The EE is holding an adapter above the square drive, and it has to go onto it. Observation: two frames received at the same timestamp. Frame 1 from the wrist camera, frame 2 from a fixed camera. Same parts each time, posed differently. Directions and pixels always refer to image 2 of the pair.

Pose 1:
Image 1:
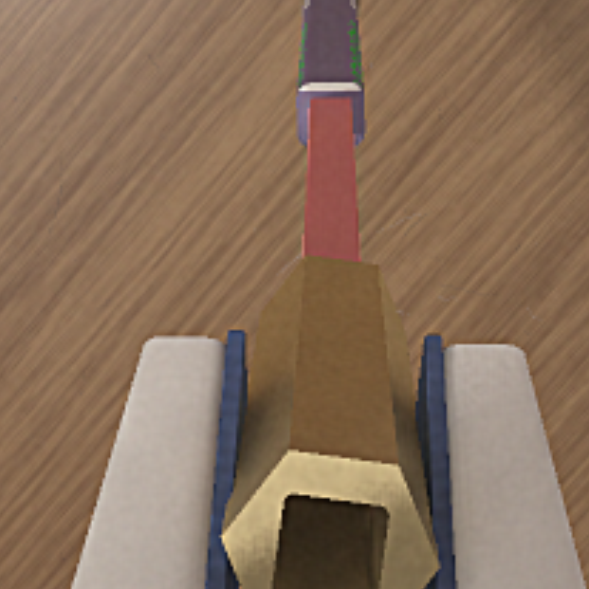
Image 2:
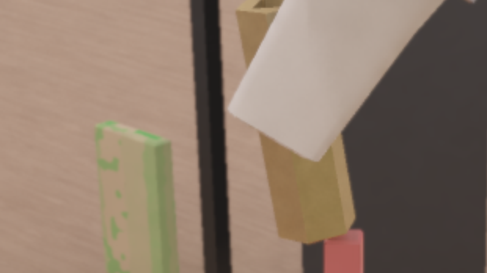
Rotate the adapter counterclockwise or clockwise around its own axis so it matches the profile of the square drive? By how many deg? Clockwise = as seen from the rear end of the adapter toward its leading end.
Counterclockwise, 8°
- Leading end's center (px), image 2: (317, 228)
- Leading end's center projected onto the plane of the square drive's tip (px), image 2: (317, 234)

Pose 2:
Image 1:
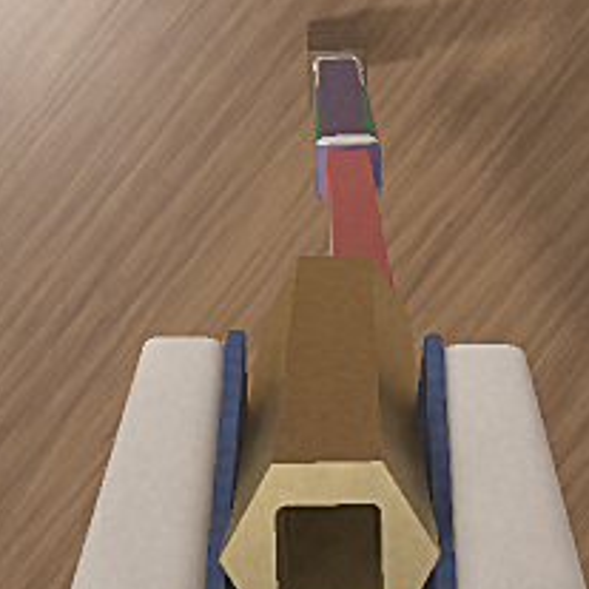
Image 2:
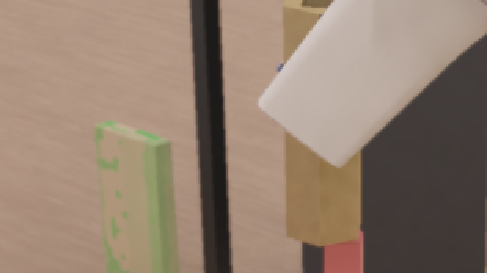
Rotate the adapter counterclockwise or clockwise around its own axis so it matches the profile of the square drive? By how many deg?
0°
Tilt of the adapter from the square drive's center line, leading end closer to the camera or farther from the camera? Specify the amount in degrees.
Farther, 2°
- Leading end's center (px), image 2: (324, 231)
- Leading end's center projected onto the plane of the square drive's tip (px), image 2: (324, 241)

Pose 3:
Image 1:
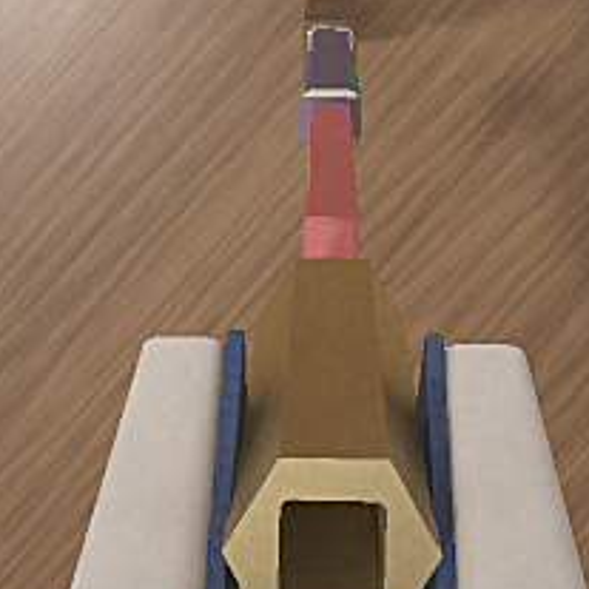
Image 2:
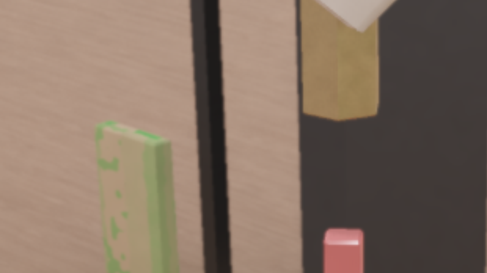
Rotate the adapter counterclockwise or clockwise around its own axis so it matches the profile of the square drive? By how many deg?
0°
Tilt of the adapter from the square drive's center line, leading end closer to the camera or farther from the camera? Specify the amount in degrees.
0°
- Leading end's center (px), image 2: (341, 108)
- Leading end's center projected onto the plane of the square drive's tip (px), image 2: (343, 234)

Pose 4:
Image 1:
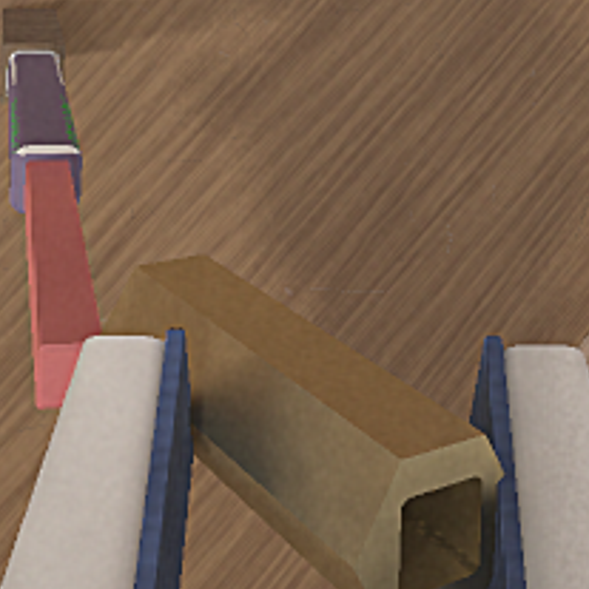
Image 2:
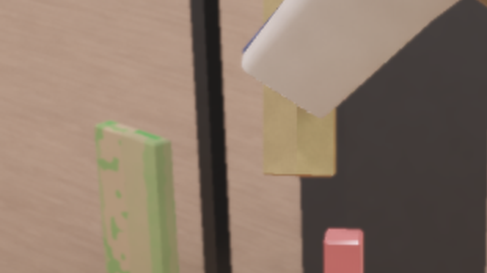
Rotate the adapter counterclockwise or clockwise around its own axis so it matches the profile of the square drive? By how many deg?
Clockwise, 2°
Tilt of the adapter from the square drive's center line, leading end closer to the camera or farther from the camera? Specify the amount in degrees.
Closer, 18°
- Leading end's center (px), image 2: (299, 175)
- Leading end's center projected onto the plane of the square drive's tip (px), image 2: (300, 217)
